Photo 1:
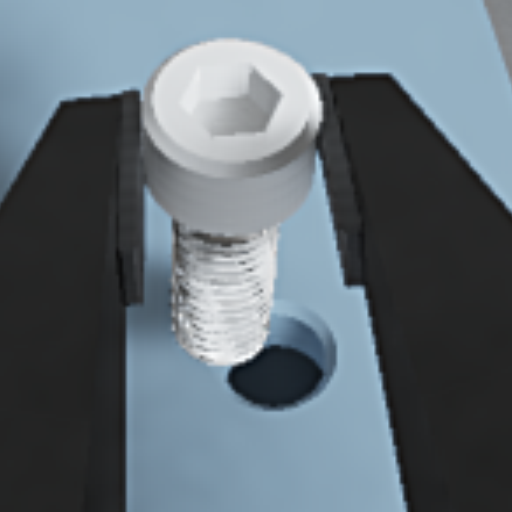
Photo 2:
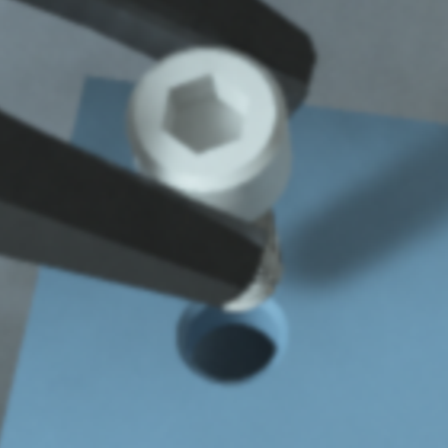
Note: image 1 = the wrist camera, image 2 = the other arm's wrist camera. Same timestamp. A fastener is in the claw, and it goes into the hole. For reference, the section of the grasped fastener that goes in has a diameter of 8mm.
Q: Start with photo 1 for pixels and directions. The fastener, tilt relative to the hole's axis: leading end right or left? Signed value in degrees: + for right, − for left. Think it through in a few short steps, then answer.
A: Leading end at [220, 324]
20 mm back along its center line: [227, 170]
If it were straight, that would be at [202, 169]
The difference has a component of 24.7 px right
At about 13.94 px/mm, that's 24.7 / 13.94 = 1.8 mm
Its upper end leans asin(1.8 / 20) = 5° that way, so its leading end points left
Answer: -5

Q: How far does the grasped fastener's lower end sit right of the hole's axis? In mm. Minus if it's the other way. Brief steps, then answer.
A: Leading end at [220, 324], hole at [272, 353]
Gap along the axis ≈ 4.7 mm
Pushed straight in, it lands at [223, 356]
Its miss has a component of 49.1 px left
Scale that way ≈ 12.39 px/mm
Offset = 49.1 / 12.39 = 4.0 mm
Answer: -4.0
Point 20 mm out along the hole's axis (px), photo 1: [261, 204]
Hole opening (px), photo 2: [231, 335]
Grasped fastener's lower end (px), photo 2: [239, 271]
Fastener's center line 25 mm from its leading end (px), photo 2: [209, 133]
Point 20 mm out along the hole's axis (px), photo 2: [216, 218]
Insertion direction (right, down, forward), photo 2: [-0.03, 0.35, 0.94]
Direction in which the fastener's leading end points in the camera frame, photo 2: [0.00, 0.27, 0.96]
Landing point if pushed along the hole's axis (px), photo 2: [242, 298]

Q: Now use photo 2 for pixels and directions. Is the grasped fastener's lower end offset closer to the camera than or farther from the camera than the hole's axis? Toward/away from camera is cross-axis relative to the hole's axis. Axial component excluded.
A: Farther

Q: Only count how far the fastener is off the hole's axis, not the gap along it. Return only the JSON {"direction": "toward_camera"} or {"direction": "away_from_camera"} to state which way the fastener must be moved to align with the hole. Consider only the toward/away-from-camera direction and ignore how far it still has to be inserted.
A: {"direction": "toward_camera"}
